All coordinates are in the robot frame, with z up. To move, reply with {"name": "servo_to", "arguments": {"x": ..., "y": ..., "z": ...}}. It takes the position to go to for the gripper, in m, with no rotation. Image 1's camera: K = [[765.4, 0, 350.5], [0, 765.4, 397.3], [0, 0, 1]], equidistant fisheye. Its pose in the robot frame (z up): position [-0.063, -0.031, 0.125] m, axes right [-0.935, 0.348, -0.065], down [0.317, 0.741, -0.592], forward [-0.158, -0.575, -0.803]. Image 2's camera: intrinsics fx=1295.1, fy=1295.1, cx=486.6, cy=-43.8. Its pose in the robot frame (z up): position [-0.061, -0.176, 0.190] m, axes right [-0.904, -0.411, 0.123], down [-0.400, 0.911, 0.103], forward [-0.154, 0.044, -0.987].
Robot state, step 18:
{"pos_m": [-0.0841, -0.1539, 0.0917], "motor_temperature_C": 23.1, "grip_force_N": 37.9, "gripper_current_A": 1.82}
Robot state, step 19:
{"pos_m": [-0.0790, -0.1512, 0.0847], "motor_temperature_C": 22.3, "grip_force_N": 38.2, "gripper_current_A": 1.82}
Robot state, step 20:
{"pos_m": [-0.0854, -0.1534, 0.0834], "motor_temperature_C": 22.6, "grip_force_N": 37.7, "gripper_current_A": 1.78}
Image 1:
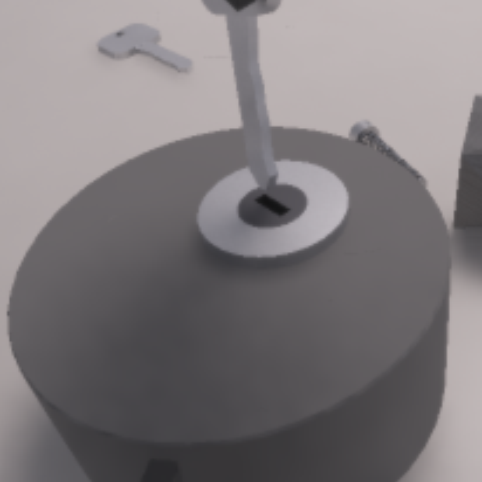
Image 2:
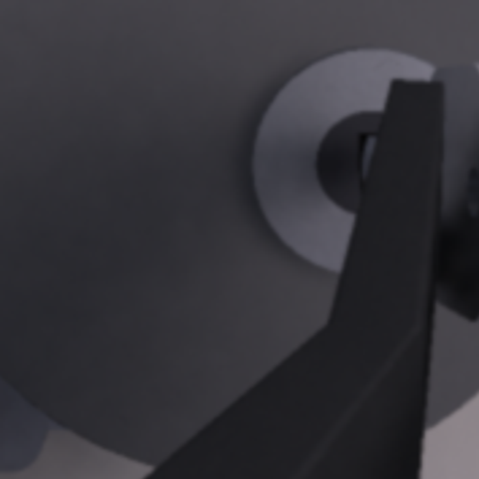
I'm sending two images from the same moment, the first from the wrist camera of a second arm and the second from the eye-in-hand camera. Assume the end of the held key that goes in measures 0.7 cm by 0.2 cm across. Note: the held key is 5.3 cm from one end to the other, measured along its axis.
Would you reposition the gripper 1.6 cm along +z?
{"name": "servo_to", "arguments": {"x": -0.0854, "y": -0.1534, "z": 0.0994}}
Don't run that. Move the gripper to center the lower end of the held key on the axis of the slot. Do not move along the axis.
{"name": "servo_to", "arguments": {"x": -0.0856, "y": -0.1528, "z": 0.0834}}
